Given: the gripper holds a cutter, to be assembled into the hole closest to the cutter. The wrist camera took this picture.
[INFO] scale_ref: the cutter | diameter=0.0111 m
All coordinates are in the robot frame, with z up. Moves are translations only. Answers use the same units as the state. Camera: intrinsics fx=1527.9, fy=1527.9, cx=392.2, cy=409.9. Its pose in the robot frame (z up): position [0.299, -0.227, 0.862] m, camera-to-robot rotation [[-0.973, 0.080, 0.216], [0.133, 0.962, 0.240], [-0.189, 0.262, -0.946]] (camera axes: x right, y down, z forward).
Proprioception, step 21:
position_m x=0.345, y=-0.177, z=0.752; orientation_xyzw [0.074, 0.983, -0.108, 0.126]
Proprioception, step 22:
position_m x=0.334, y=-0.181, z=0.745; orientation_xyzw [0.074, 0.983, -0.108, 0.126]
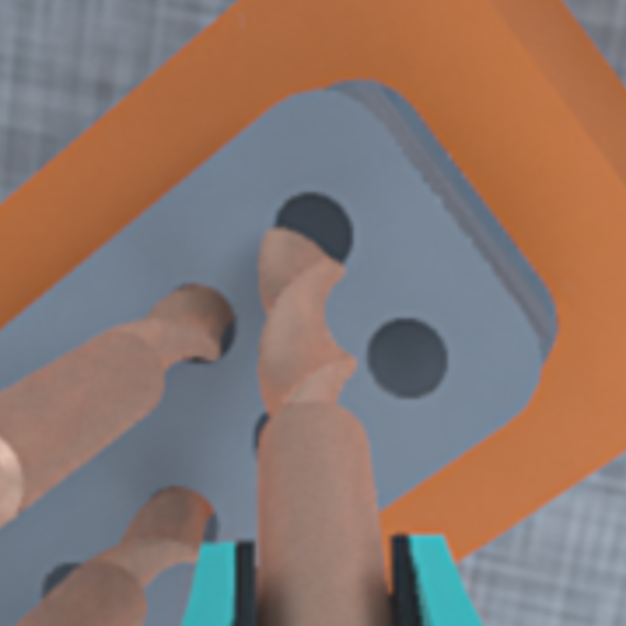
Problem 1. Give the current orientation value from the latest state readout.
[0.074, 0.983, -0.108, 0.126]
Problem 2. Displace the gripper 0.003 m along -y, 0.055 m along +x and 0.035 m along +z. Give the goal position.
x=0.389, y=-0.184, z=0.780
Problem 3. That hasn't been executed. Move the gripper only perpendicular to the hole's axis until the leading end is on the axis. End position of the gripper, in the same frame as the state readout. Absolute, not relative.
x=0.334, y=-0.183, z=0.745
